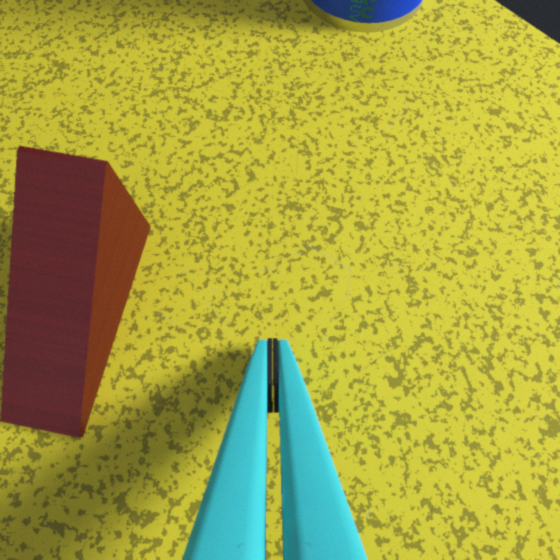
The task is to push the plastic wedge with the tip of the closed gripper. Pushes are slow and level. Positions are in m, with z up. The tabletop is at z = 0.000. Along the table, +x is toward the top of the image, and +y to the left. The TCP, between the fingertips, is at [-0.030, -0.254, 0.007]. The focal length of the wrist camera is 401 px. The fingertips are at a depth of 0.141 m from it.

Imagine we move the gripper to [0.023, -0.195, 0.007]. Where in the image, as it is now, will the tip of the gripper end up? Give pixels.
[121, 215]

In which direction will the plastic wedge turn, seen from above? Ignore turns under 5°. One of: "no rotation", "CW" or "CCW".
CCW
